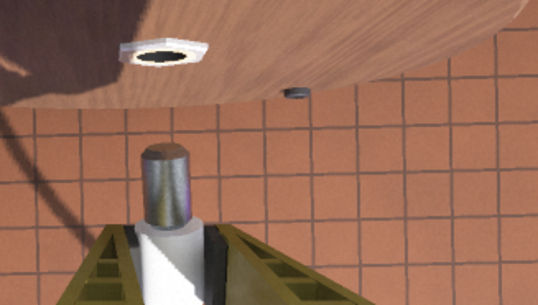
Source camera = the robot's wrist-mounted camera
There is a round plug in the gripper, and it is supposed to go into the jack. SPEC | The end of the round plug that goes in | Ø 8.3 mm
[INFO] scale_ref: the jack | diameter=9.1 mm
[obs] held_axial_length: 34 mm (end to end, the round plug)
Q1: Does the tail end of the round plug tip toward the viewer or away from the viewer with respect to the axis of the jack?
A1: Away

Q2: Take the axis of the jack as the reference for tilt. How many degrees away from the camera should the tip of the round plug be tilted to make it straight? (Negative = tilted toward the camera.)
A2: 20°

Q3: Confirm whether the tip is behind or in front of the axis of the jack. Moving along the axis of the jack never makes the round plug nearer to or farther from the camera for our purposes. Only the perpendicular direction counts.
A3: In front

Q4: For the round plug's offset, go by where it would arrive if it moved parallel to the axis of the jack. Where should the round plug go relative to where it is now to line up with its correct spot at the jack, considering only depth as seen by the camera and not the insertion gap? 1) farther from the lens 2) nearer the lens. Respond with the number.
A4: 1

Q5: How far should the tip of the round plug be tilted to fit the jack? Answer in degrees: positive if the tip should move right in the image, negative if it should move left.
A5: +3°

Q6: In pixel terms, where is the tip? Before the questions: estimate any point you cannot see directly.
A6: (164, 146)

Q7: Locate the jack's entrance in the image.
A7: (161, 56)

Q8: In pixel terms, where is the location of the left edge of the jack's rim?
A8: (136, 57)

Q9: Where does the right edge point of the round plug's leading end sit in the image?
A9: (181, 145)

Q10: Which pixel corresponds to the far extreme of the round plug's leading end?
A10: (164, 142)

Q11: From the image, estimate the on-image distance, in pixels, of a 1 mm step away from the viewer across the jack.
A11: 1.3

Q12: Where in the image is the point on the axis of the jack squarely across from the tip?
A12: (161, 152)

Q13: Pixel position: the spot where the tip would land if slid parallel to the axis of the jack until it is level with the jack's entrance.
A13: (164, 44)
